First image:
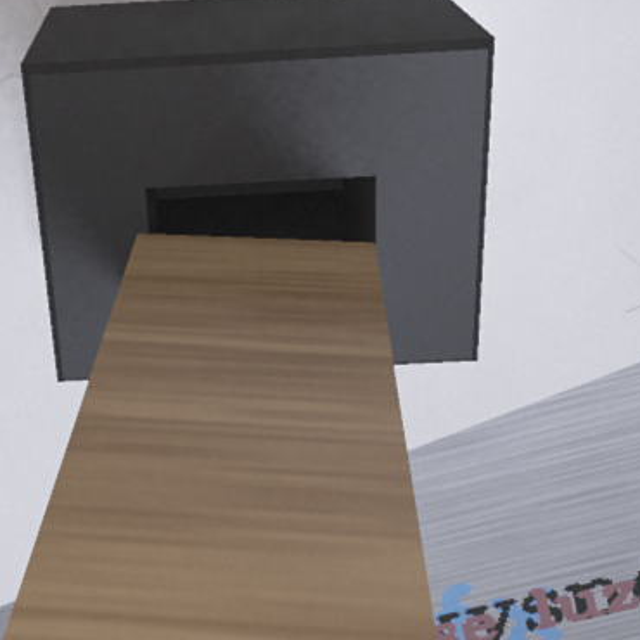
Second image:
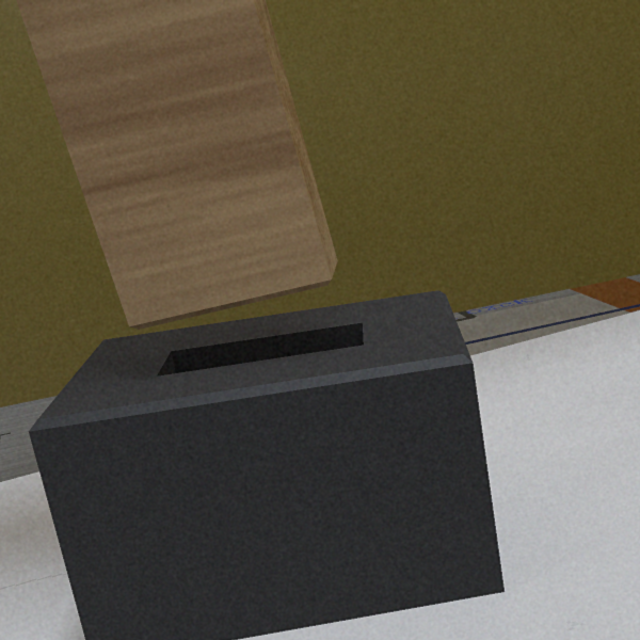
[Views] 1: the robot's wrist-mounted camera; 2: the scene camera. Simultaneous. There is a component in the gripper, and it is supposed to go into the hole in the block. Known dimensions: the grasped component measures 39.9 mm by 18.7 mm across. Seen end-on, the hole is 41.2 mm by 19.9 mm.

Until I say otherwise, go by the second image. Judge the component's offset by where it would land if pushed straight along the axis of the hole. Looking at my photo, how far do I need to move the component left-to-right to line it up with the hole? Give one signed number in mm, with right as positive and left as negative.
+2.9 mm
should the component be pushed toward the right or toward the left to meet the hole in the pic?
toward the right
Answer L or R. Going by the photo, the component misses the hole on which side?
L
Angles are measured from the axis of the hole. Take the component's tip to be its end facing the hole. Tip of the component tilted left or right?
Right
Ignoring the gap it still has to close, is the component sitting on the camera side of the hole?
Yes
